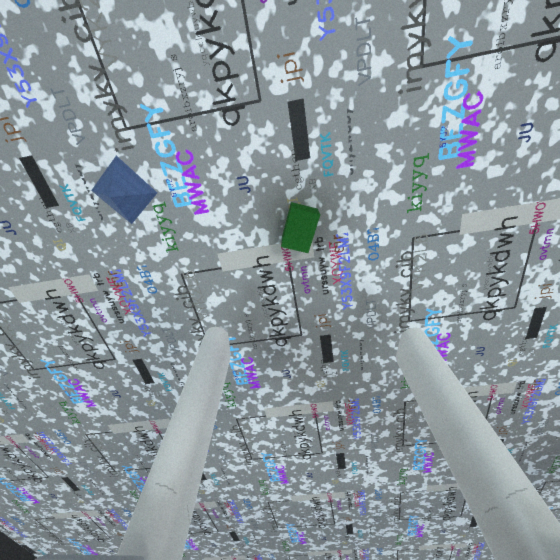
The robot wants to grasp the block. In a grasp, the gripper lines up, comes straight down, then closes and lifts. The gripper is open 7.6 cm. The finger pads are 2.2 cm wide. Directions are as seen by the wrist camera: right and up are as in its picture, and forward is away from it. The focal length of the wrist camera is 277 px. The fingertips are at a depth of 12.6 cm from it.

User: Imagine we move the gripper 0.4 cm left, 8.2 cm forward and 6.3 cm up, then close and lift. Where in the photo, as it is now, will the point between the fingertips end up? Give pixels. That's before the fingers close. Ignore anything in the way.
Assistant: [294, 235]

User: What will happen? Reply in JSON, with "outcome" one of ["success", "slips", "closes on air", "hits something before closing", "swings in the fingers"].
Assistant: {"outcome": "success"}

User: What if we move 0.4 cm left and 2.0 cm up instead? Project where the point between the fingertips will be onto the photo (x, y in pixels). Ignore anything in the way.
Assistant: [305, 301]

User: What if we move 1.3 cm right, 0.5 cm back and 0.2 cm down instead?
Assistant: [344, 351]
